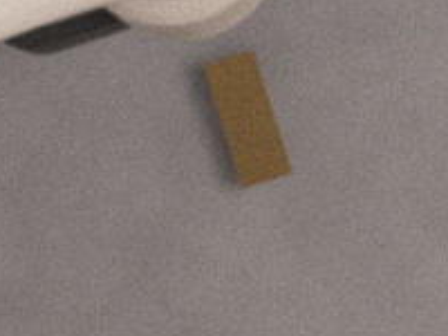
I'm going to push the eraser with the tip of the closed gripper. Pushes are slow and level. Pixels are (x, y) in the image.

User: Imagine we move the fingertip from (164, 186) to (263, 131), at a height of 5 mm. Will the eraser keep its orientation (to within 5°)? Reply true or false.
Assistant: false
